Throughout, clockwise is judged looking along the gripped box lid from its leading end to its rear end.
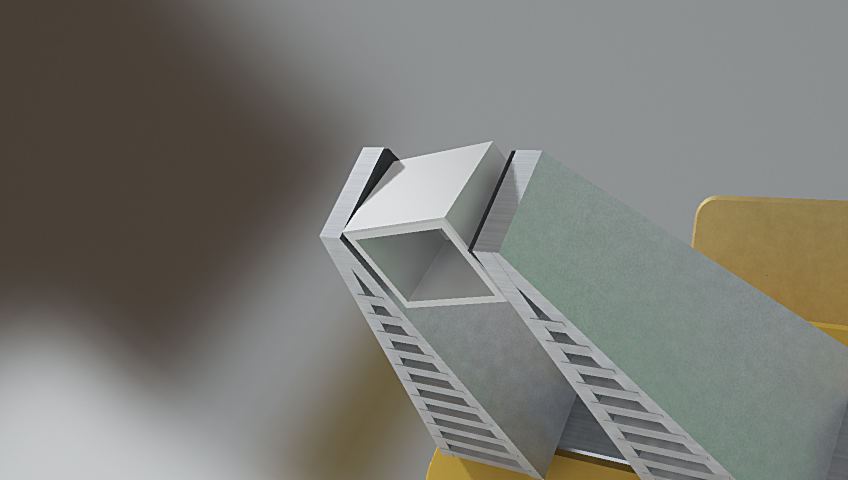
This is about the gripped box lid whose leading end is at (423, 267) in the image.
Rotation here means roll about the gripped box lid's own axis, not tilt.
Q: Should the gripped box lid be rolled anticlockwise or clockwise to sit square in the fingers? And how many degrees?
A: 10 deg clockwise
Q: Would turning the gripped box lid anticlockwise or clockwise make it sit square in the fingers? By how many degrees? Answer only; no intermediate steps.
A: 10 deg clockwise
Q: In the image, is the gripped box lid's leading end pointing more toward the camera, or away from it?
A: toward
